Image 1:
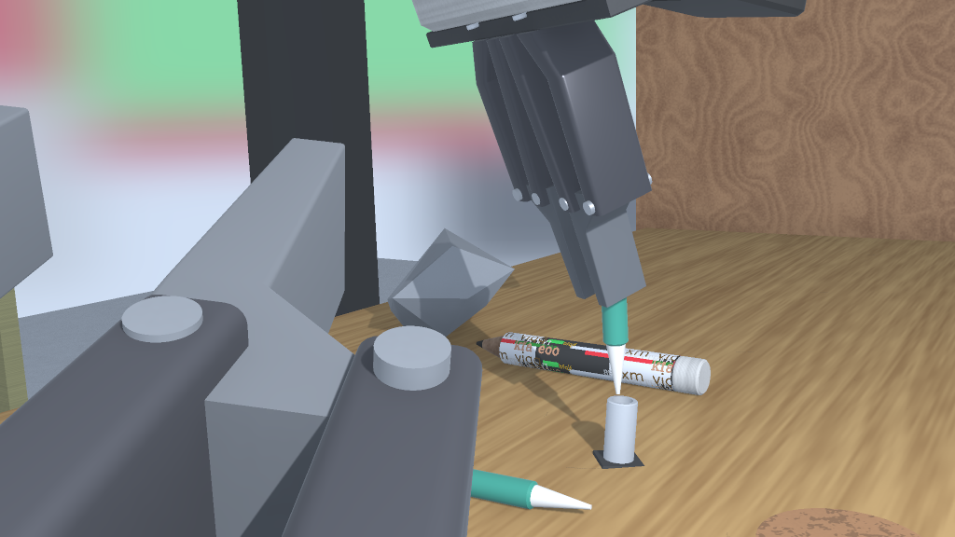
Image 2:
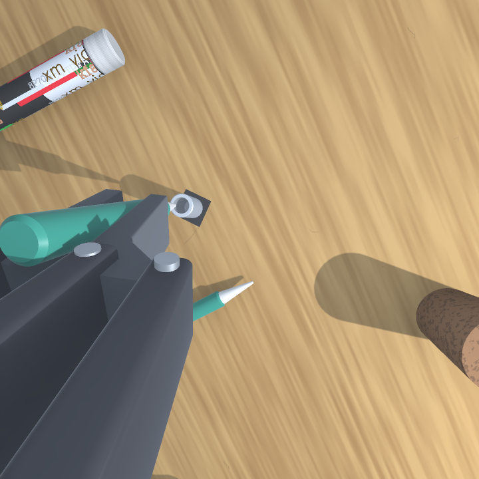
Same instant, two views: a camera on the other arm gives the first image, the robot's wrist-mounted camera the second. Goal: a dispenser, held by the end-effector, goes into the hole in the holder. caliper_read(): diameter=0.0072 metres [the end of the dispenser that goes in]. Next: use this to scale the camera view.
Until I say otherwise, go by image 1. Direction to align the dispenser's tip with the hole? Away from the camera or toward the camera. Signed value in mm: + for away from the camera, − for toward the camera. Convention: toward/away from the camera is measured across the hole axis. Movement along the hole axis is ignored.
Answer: -2.0
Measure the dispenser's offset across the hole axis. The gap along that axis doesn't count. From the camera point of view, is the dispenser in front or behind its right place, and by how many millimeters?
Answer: Behind, 2.0 mm
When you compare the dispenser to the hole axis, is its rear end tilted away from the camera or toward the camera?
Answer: Toward
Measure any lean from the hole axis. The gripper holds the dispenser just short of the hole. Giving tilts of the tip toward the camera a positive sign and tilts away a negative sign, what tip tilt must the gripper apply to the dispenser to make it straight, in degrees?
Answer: +5°
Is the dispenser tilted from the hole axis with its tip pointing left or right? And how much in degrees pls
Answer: Right, 6°
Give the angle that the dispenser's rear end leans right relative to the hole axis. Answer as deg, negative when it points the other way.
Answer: -6
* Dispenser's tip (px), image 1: (618, 393)
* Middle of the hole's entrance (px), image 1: (622, 400)
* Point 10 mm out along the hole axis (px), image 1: (624, 373)
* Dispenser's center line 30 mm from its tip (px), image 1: (614, 316)
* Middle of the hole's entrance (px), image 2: (181, 205)
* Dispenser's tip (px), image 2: (174, 205)
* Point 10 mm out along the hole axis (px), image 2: (175, 204)
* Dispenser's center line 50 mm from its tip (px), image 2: (123, 217)
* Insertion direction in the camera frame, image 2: [0.07, -0.06, 1.00]
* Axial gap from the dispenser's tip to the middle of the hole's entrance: 1.6 mm
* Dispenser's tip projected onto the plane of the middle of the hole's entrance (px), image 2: (175, 205)
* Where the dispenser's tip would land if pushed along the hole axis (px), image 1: (617, 397)
